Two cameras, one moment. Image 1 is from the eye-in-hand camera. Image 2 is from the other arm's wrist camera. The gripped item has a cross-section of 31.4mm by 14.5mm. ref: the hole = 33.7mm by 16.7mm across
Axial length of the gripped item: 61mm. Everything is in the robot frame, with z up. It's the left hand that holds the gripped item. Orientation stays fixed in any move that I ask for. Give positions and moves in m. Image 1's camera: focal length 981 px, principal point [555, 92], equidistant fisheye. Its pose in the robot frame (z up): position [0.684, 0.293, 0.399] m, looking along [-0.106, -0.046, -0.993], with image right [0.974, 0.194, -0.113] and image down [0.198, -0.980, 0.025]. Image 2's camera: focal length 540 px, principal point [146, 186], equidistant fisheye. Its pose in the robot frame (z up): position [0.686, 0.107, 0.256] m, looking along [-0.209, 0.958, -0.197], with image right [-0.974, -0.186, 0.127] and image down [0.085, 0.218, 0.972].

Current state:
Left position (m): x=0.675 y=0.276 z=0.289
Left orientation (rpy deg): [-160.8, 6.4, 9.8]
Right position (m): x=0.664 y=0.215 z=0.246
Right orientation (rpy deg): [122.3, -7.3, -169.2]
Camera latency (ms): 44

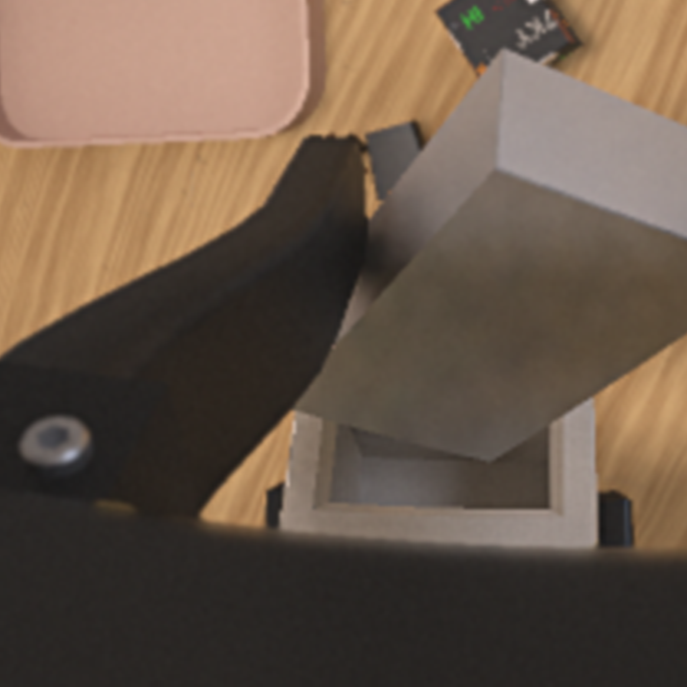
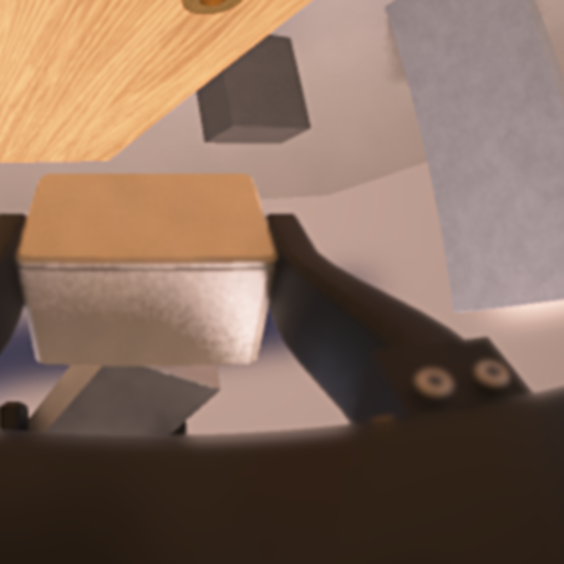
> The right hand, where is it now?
x=0.664 y=0.215 z=0.246
